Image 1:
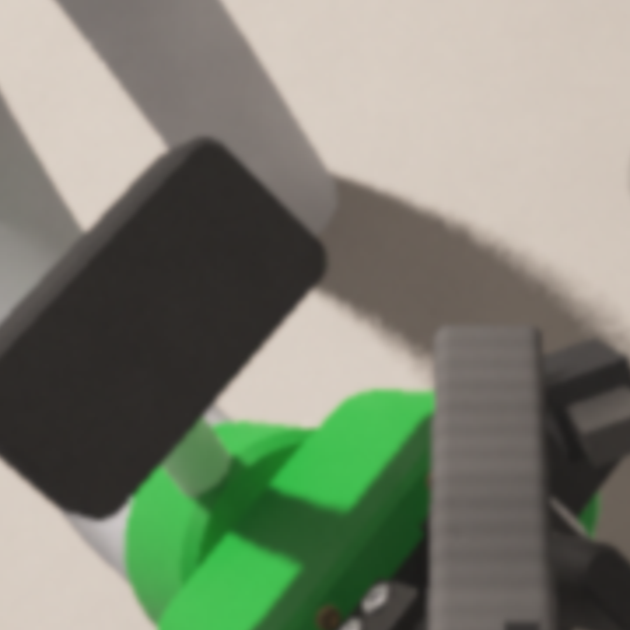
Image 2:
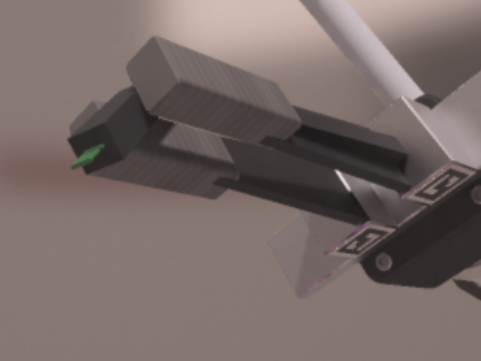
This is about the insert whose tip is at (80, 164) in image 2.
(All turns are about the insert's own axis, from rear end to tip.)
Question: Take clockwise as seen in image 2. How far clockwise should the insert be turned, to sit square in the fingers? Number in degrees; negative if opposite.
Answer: -20

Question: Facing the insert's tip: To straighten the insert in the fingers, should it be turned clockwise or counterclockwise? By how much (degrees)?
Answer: counterclockwise, 20°

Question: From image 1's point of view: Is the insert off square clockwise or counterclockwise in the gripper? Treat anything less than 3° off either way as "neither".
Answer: counterclockwise

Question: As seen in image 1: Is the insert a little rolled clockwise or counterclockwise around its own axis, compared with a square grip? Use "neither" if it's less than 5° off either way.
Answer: counterclockwise
